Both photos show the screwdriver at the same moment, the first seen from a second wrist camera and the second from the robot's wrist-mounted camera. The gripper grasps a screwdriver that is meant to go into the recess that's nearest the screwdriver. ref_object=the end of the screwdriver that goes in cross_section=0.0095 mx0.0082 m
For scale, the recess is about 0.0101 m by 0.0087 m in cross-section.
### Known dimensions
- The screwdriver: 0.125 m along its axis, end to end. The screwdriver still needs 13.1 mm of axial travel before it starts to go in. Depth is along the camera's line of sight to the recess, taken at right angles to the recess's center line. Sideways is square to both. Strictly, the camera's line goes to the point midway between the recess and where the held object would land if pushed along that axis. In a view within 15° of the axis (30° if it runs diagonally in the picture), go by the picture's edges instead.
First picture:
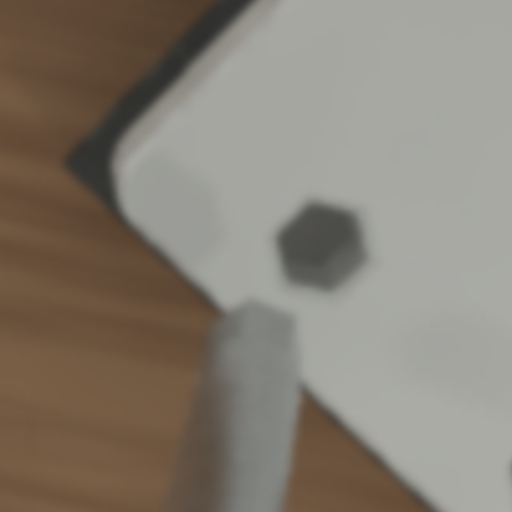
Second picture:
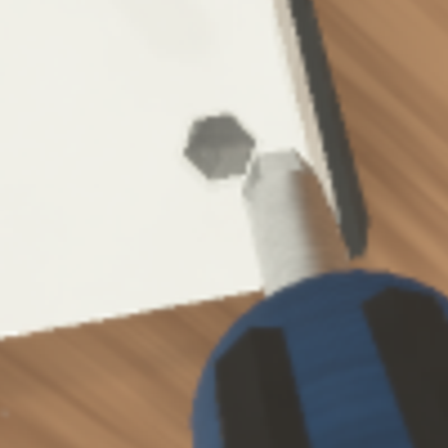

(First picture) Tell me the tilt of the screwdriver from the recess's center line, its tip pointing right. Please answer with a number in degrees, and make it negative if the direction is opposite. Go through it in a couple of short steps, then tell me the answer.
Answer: Tip at (257, 341)
30 mm back along its center line: (226, 487)
If it were straight, that would be at (297, 448)
The difference has a component of 81.5 px left
At about 12.35 px/mm, that's 81.5 / 12.35 = 6.6 mm
Its rear end leans asin(6.6 / 30) = 13° that way, so its tip points right
So: +13
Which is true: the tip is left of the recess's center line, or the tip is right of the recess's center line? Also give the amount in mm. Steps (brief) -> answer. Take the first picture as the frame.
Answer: Tip at (257, 341), recess at (323, 249)
Gap along the axis ≈ 13.1 mm
Pushed straight in, it lands at (243, 304)
Its miss has a component of 95.9 px left
Scale that way ≈ 9.93 px/mm
Offset = 95.9 / 9.93 = 9.7 mm
So: Left, 9.7 mm
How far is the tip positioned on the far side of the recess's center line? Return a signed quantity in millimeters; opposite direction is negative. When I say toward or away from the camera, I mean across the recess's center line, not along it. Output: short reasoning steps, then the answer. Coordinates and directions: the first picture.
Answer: The first picture: tip at (257, 341), recess at (323, 249)
The second picture: tip at (279, 181), recess at (218, 149)
Let g be the gap along the axis, d the offset away from the first picture's camera, and s the offset to the right in the first picture
s ≈ -9.7 mm
In the first picture it looks 4.3 mm out along the axis: 0.28 g + 0.96 d + 0.08 s = 4.3
In the second picture it looks -0.2 mm out along the axis: 0.34 g - 0.87 d + 0.35 s = -0.2
Solving: g = 13.1 mm, d = 1.5 mm
So: +1.5
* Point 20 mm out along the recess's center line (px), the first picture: (354, 303)
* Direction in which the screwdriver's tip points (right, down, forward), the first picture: [0.17, -0.44, 0.88]
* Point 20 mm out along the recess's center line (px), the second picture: (189, 200)
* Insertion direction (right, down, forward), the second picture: [-0.01, -0.27, 0.96]
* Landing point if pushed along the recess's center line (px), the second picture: (292, 149)
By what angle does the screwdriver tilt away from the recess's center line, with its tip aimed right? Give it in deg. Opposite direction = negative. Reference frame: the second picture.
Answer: -12
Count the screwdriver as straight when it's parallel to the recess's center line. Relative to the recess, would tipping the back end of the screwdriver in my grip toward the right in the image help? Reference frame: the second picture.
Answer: No
